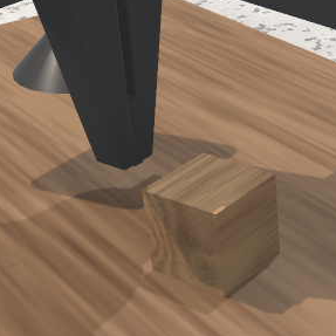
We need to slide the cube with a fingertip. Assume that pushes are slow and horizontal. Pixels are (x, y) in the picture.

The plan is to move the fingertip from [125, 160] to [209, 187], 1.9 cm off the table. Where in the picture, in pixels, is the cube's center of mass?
[213, 222]

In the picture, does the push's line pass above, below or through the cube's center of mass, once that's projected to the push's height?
Above it

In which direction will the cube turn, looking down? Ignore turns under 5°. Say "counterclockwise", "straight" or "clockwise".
clockwise
